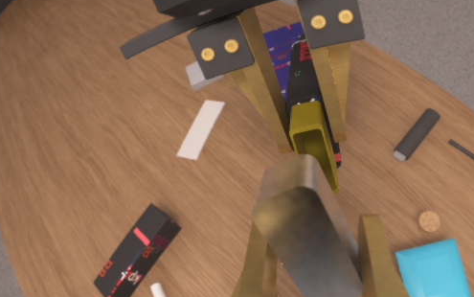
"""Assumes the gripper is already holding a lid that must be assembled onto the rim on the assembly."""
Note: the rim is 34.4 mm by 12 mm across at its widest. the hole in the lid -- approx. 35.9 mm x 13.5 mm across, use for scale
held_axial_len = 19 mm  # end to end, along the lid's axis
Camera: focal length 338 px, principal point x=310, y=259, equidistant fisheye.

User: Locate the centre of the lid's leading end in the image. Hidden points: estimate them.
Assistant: x=313, y=215
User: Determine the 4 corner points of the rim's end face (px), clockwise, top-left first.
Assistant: x=288, y=130, x=321, y=122, x=339, y=193, x=311, y=198
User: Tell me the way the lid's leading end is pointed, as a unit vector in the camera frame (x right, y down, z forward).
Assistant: [0.01, -0.65, 0.76]
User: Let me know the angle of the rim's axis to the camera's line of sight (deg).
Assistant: 37°
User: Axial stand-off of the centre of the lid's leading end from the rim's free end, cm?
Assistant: 3.34 cm
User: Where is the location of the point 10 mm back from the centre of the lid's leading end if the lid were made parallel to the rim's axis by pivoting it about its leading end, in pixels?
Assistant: x=313, y=241
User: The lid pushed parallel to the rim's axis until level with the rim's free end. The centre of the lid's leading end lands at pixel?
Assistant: x=311, y=151
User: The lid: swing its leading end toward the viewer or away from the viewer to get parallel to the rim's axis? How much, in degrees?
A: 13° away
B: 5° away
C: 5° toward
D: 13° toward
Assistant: D
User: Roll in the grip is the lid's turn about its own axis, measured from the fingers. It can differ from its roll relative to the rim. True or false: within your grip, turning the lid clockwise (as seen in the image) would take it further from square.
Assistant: False
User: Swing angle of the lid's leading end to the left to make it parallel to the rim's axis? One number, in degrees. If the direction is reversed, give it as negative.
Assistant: 1
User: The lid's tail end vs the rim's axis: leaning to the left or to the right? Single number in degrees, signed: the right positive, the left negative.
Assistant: -1
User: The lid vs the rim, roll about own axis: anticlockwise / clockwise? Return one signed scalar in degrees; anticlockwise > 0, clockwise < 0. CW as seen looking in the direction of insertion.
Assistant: 10
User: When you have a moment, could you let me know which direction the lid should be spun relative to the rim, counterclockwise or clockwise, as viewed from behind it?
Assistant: Clockwise
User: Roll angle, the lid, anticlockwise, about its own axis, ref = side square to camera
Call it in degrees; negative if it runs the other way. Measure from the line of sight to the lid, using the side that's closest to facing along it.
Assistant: 24
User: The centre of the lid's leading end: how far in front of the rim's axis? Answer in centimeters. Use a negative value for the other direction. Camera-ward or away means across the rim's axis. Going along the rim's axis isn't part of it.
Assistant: 0.56
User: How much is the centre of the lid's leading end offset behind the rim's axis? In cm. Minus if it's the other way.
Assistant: -0.56
